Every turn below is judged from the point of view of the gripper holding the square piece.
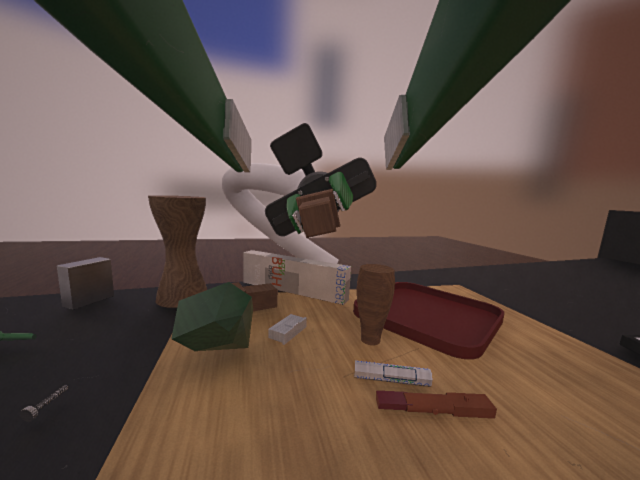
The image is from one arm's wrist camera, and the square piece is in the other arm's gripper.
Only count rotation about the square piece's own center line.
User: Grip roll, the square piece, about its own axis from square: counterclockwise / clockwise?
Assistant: Counterclockwise
